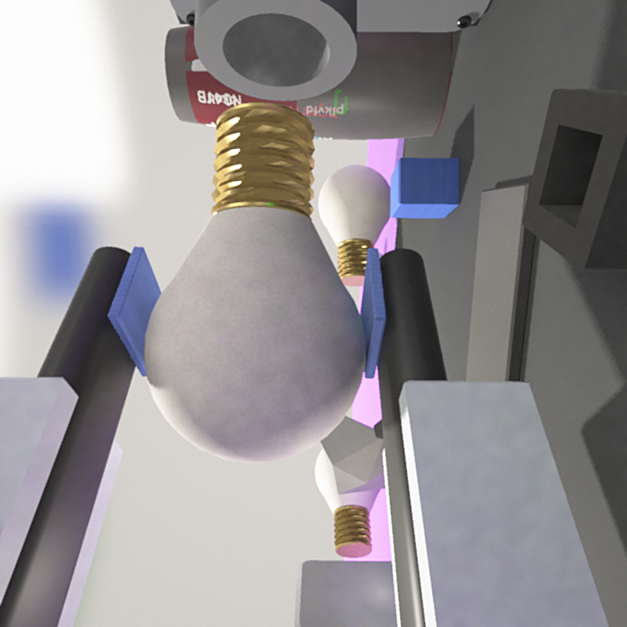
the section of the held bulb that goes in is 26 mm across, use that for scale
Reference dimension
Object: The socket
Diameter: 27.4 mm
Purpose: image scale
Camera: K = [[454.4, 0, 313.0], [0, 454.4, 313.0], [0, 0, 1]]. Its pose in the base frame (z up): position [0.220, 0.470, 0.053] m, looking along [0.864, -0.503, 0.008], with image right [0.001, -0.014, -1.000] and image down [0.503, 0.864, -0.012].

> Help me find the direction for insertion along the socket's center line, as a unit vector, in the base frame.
[-0.40, -0.92, 0.00]

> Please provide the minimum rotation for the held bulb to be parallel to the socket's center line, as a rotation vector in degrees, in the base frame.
[0, 0, 0]

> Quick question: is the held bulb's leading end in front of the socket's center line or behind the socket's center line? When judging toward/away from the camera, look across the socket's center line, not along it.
behind

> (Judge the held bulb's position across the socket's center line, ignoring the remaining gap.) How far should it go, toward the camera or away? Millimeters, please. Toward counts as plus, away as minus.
+3.1 mm

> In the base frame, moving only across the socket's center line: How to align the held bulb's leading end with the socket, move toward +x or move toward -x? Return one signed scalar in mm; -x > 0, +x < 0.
2.6

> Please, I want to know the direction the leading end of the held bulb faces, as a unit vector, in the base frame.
[-0.39, -0.92, -0.01]

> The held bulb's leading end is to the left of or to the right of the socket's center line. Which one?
left

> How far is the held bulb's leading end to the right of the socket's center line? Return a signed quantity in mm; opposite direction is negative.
-2.3

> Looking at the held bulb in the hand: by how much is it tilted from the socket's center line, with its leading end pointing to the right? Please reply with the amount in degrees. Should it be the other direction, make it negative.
0
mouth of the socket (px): [276, 54]
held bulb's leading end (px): [265, 128]
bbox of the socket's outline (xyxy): [222, 13, 329, 86]
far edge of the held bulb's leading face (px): [265, 149]
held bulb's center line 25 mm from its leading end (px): [262, 221]
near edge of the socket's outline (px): [278, 13]
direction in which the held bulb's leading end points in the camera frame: [0.02, -0.99, 0.12]
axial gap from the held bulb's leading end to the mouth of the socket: 18.6 mm
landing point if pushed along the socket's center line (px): [267, 61]
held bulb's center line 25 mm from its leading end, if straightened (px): [263, 221]
